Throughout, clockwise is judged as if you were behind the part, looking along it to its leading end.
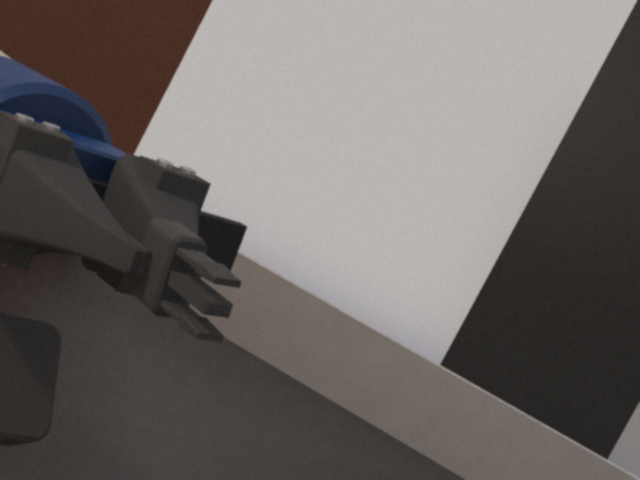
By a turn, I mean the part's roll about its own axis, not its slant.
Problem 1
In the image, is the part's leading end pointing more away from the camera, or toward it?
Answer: toward
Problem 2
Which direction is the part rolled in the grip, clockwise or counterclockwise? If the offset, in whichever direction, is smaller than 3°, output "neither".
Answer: clockwise
